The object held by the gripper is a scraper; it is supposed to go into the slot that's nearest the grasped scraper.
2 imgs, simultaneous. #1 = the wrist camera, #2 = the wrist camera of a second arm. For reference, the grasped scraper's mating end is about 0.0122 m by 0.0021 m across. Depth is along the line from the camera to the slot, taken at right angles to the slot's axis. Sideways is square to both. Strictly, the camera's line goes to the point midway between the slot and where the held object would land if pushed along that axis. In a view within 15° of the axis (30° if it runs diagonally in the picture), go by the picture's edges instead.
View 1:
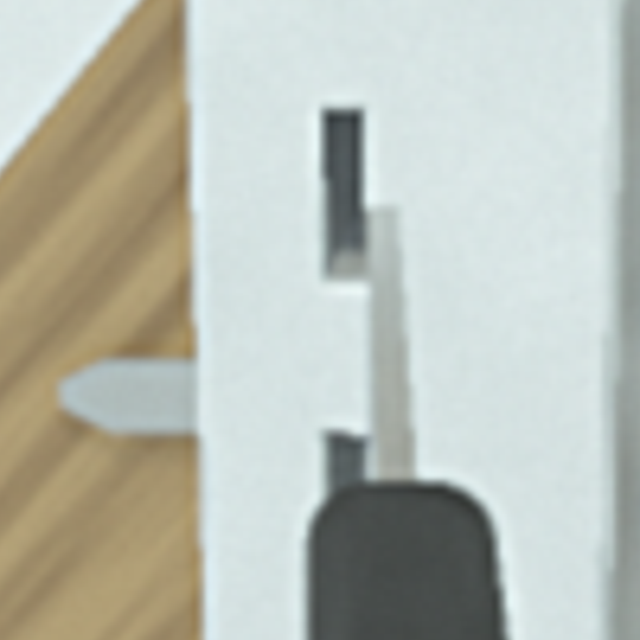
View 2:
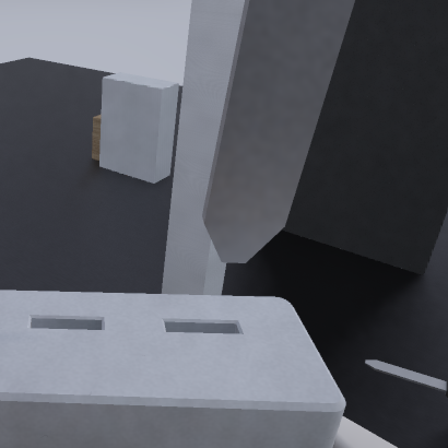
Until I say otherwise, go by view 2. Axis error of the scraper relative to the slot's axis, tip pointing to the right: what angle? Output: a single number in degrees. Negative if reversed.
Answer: -3.5
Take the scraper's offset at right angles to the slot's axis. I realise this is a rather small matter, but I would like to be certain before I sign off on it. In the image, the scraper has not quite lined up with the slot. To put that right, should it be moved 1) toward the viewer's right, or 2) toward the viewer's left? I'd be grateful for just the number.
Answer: 2
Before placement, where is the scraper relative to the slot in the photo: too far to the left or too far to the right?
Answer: It's too far to the right.
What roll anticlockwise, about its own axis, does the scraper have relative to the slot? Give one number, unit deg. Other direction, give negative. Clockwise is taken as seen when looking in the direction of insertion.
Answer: -0.2
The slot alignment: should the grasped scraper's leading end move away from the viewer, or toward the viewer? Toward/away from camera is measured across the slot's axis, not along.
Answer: away
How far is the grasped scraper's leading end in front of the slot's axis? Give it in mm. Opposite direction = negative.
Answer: 4.6
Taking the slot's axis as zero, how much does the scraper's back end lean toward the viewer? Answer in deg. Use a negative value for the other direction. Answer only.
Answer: 8.9
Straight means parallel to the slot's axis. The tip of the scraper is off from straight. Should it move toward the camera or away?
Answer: toward
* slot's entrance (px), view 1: [343, 199]
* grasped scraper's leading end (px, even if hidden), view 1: [380, 256]
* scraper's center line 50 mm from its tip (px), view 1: [396, 563]
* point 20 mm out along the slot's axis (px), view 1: [295, 295]
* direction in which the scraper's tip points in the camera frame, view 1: [0.02, -0.32, 0.95]
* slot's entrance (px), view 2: [201, 326]
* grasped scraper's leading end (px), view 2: [232, 260]
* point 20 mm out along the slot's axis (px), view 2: [215, 230]
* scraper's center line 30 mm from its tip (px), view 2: [277, 85]
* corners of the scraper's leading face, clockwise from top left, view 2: [220, 258], [244, 259], [245, 263], [221, 262]
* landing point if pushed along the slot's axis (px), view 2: [219, 344]
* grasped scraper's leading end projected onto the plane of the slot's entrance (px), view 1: [416, 175]
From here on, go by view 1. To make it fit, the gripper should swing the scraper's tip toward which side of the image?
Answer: Right
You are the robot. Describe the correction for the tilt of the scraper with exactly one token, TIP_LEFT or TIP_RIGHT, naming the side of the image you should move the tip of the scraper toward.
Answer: TIP_RIGHT
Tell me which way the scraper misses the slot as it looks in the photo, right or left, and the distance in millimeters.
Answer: Right, 4.0 millimeters
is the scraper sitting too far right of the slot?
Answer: yes
